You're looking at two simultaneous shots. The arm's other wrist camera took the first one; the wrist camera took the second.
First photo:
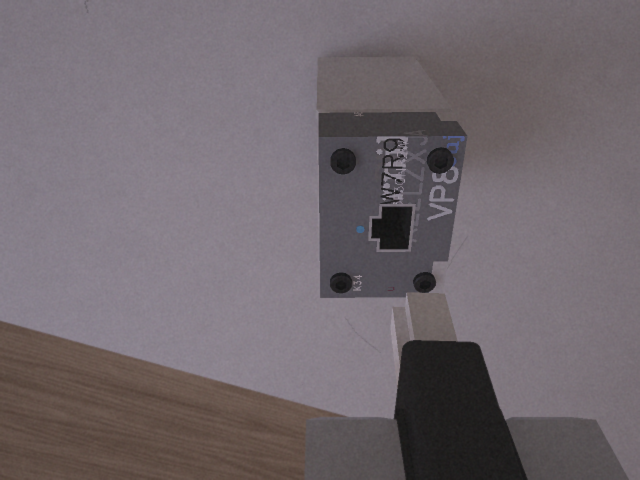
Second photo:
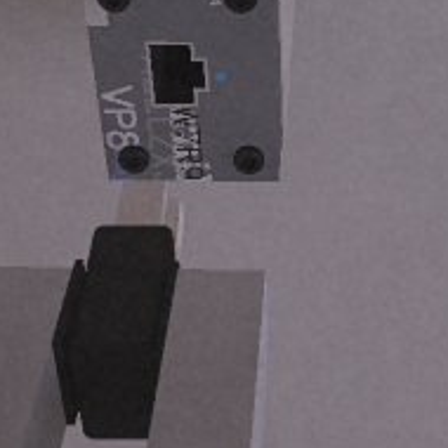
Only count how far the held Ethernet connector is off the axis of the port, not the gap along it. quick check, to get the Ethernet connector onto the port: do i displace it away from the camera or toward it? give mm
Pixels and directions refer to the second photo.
toward the camera, 2.8 mm

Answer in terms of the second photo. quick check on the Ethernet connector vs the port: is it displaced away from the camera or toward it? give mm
away from the camera, 2.8 mm

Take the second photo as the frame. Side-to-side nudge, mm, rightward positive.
-0.9 mm

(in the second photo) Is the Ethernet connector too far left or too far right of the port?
right

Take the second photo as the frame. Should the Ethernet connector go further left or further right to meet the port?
left

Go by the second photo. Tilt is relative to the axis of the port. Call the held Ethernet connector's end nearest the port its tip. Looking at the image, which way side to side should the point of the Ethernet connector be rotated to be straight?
Right

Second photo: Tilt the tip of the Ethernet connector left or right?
Right

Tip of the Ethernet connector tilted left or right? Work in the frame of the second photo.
Left
